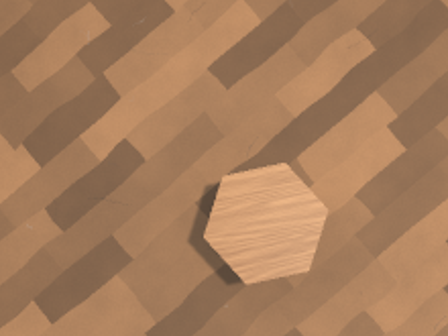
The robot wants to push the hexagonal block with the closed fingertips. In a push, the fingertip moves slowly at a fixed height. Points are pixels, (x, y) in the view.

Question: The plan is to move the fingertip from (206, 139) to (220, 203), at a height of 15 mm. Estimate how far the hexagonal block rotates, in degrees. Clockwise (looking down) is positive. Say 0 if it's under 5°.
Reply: -13

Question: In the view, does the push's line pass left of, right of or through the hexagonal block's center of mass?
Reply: Left of it

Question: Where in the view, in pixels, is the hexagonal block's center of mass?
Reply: (263, 226)

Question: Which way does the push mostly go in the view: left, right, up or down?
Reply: down
